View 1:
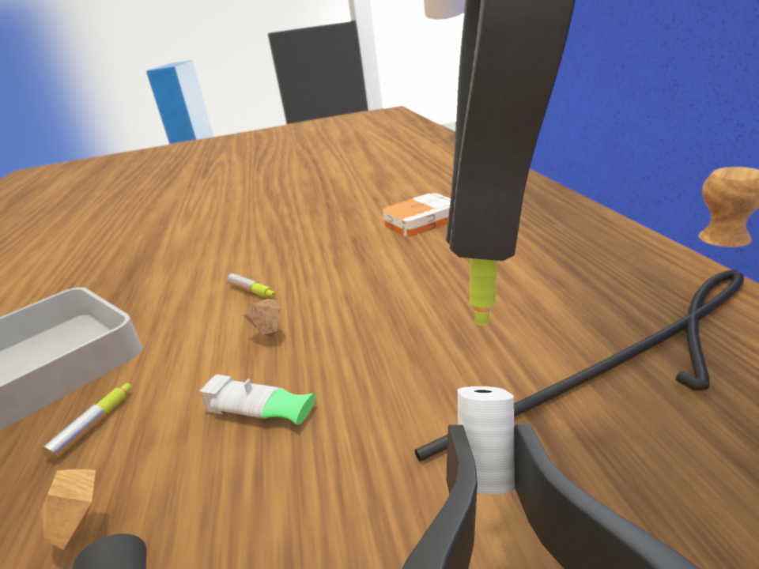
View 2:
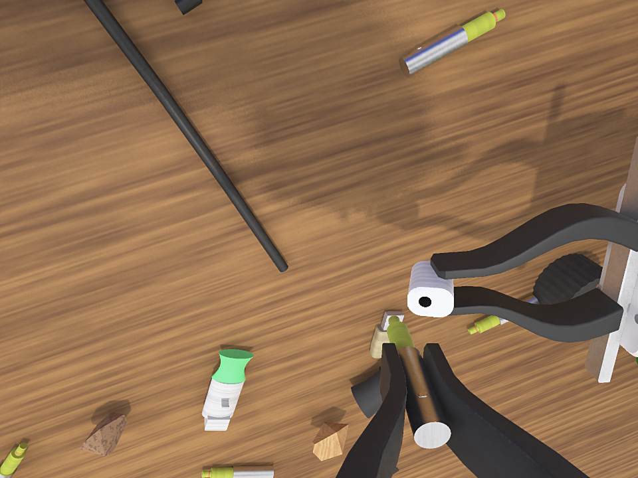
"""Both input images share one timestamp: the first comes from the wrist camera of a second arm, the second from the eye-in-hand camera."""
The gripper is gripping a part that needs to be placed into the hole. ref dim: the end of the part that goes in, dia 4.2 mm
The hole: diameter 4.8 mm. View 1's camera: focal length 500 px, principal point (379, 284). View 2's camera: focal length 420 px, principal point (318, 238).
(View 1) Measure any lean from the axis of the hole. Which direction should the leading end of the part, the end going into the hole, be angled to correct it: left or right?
right
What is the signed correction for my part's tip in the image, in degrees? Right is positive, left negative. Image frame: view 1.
2.2°
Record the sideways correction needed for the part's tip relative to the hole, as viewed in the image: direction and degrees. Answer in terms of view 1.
Right, 2.2°
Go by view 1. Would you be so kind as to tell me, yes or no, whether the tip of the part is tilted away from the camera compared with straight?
Yes
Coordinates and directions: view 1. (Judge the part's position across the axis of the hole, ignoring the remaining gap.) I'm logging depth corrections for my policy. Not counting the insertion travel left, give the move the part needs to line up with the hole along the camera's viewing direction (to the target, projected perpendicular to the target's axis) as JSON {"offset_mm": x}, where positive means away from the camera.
{"offset_mm": -10.9}
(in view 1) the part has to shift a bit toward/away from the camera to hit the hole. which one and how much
toward, 10.9 mm
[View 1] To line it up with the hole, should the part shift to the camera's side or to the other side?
the camera's side
